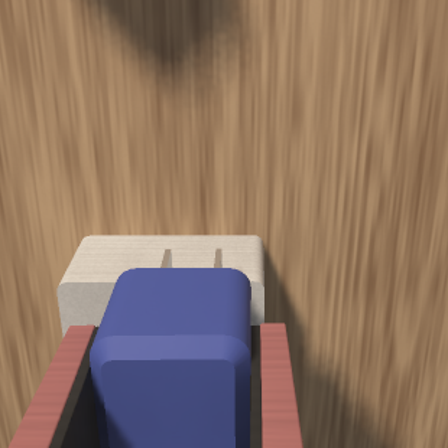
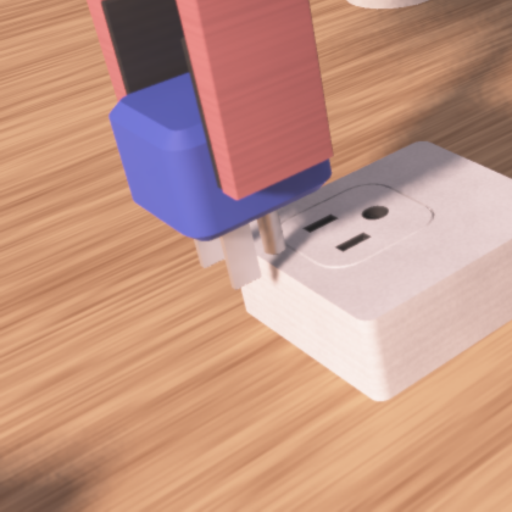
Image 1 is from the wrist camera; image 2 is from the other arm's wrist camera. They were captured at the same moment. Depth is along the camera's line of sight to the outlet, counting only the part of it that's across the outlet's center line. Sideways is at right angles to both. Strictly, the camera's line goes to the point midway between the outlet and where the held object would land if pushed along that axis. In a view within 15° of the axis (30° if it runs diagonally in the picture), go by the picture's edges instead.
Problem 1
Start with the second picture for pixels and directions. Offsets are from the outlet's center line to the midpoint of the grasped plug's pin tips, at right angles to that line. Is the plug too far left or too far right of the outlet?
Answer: left
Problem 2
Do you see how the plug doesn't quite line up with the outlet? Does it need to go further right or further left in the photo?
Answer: It needs to go further right.
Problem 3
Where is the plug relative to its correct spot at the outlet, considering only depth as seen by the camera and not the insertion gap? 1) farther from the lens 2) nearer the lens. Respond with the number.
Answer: 2
